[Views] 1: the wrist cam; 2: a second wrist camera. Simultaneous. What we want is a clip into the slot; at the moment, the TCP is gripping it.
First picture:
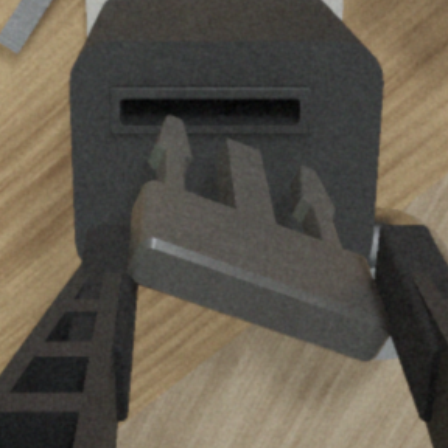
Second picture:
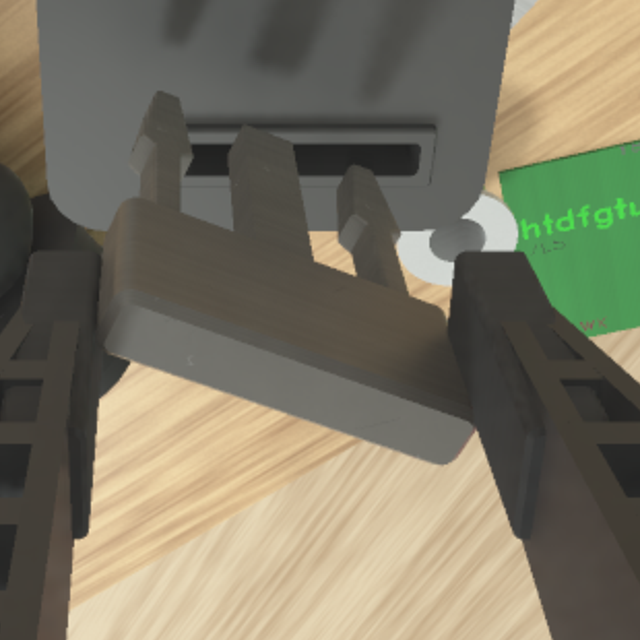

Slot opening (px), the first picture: (210, 111)
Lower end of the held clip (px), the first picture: (237, 153)
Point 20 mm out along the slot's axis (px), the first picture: (213, 147)
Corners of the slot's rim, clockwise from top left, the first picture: (119, 98), (300, 98), (299, 125), (120, 125)
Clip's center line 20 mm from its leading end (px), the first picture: (246, 206)
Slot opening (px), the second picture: (291, 159)
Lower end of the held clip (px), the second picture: (259, 146)
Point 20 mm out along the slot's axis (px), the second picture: (306, 251)
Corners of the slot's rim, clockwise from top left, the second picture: (163, 143), (422, 143), (417, 176), (163, 176)
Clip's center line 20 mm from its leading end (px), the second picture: (270, 229)
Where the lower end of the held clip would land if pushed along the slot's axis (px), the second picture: (256, 121)
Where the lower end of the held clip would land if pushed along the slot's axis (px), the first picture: (235, 142)
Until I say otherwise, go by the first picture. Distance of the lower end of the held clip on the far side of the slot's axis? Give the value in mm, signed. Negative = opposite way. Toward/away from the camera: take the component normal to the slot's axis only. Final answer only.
7.6
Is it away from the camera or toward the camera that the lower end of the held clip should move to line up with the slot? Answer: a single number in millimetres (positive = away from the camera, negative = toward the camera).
-7.6
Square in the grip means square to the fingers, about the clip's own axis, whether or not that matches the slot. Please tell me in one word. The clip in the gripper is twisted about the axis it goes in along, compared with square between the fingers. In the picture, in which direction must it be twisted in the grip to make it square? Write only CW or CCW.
CCW
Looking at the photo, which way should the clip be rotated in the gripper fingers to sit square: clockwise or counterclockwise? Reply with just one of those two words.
counterclockwise
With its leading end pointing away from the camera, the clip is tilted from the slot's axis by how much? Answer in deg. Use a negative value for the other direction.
-6
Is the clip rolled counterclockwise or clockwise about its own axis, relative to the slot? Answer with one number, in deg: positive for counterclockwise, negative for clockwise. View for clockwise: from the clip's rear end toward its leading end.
-23
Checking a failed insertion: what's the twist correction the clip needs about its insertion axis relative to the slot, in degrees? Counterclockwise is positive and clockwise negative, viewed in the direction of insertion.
23°
